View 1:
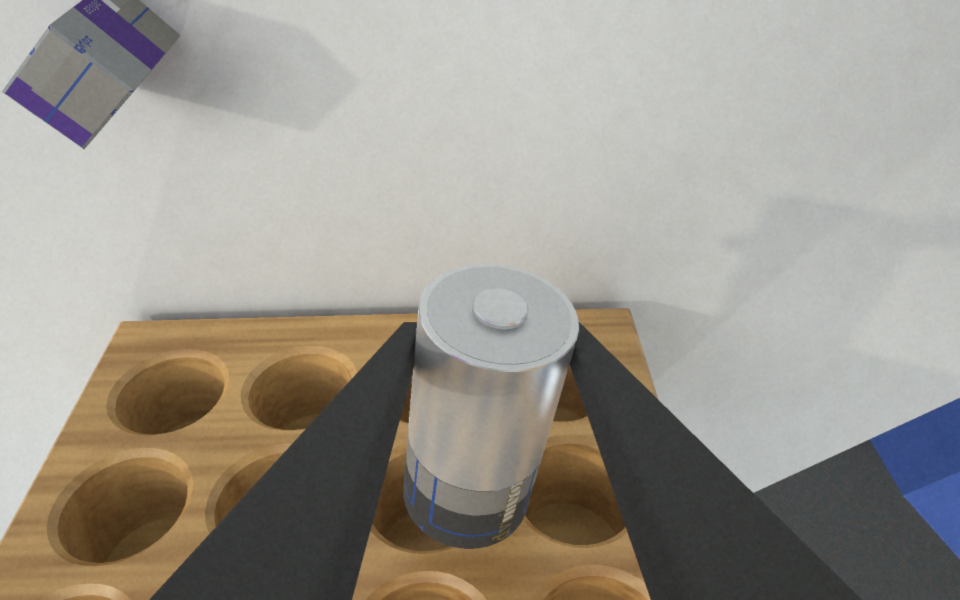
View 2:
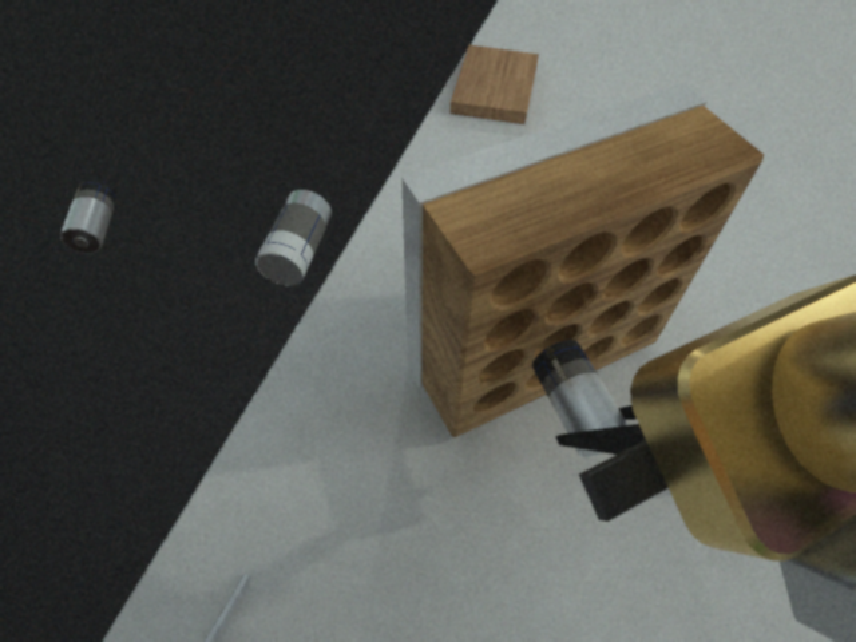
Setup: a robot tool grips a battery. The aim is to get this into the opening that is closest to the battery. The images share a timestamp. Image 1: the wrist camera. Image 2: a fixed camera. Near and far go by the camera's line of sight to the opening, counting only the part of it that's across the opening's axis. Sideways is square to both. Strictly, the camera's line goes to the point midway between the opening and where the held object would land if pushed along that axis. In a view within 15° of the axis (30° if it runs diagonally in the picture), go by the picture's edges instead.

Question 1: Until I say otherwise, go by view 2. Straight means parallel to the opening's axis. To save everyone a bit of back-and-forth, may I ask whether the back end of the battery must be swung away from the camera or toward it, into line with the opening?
Away
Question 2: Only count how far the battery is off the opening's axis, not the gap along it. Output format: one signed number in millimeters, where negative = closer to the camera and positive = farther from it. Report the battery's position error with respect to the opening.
-9.2
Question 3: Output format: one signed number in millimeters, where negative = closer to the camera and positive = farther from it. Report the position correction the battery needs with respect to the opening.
9.2
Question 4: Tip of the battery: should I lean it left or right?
Left.
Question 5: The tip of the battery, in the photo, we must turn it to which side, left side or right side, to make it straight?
left
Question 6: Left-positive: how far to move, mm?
-4.9 mm
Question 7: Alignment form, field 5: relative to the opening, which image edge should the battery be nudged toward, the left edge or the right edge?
Right edge
